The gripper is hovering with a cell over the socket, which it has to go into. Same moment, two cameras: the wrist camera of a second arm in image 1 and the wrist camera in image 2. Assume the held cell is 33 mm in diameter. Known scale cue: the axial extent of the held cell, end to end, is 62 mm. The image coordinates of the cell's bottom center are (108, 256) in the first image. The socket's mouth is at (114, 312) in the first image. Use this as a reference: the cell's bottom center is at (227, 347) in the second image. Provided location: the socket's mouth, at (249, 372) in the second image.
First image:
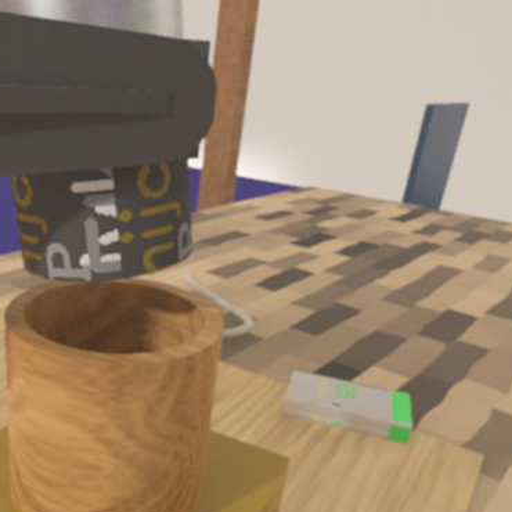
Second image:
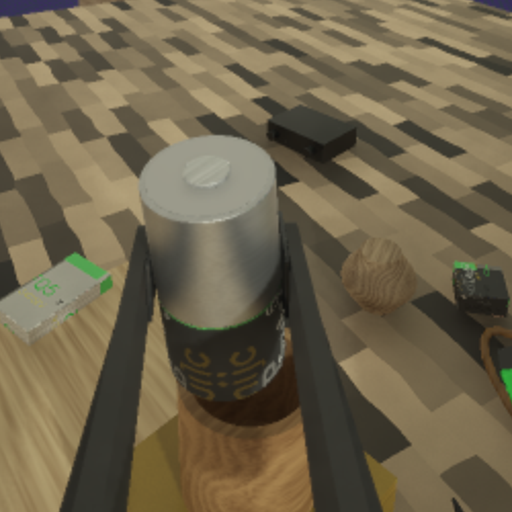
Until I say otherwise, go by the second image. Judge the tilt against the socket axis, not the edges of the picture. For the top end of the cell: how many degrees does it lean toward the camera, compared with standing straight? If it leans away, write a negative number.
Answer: +7.2°
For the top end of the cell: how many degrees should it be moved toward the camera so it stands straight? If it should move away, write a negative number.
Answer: -7.2°
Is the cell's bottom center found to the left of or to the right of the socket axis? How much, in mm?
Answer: 6.4 mm left
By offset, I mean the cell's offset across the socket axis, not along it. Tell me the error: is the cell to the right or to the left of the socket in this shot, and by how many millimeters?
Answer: To the left, 6.4 millimeters
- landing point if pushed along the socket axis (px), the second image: (227, 372)
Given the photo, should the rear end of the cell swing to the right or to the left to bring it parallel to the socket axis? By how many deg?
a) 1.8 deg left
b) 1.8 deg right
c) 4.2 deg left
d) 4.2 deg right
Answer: d
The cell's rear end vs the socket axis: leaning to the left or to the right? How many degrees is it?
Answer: 4.2 deg left
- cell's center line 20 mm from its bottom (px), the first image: (97, 150)
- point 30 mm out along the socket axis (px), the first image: (122, 151)
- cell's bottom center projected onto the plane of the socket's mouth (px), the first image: (106, 300)
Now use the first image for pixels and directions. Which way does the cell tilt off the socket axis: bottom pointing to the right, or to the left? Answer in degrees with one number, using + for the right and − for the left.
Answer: +8.0
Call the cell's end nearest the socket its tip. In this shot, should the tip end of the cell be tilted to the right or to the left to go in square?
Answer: It should be tilted to the left.
